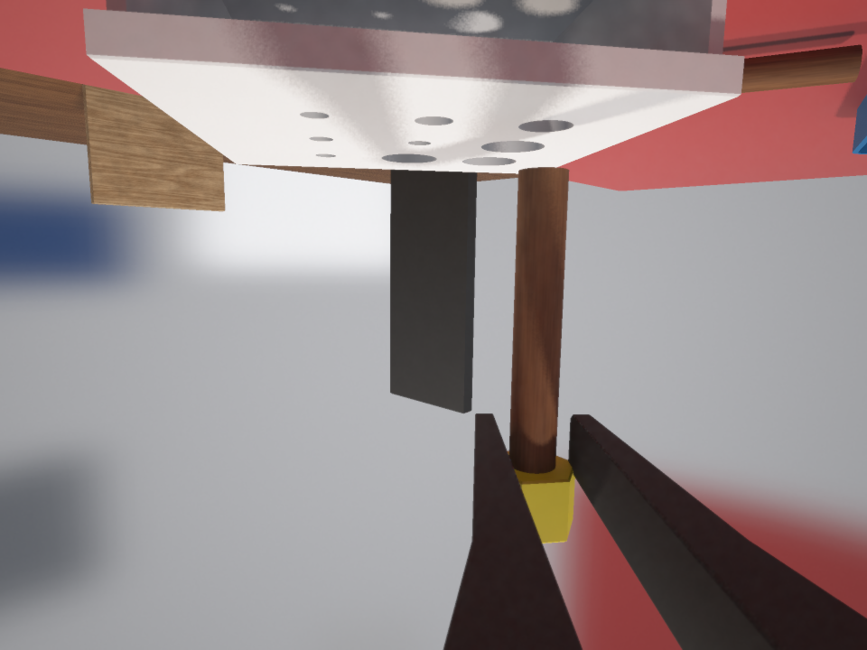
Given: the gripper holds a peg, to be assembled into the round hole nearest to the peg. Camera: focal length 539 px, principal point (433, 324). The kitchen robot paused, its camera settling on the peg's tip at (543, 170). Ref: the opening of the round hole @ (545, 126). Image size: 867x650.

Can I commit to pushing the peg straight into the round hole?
Yes. It's lined up and straight, so slide it straight in.
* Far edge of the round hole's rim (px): (545, 132)
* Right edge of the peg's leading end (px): (569, 170)
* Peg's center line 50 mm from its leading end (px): (535, 375)
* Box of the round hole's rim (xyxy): [518, 120, 573, 132]
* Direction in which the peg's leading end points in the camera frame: [0.01, -0.99, -0.14]
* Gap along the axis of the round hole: 10.1 mm
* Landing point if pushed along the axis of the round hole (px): (545, 126)
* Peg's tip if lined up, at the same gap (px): (544, 170)
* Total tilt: 0.0°
